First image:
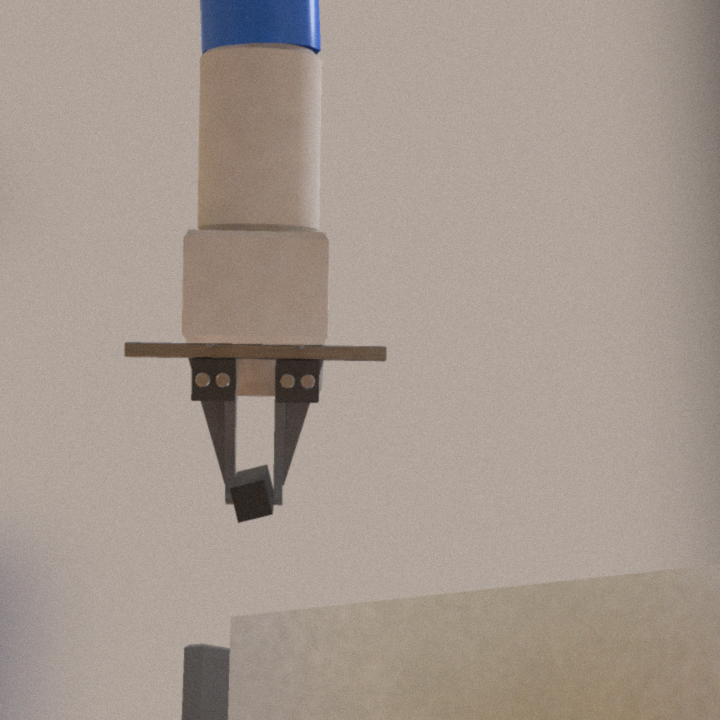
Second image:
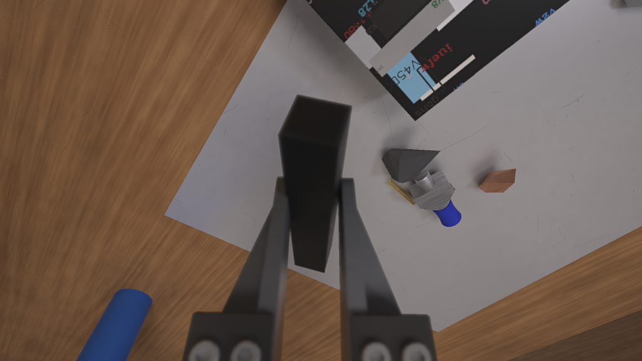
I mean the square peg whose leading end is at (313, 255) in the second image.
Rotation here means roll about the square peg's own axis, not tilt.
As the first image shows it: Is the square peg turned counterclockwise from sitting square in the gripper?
yes

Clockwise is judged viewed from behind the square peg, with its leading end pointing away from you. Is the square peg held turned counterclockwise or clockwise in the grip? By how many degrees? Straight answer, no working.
clockwise, 14°

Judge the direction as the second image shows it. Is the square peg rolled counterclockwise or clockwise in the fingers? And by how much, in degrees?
clockwise, 14°
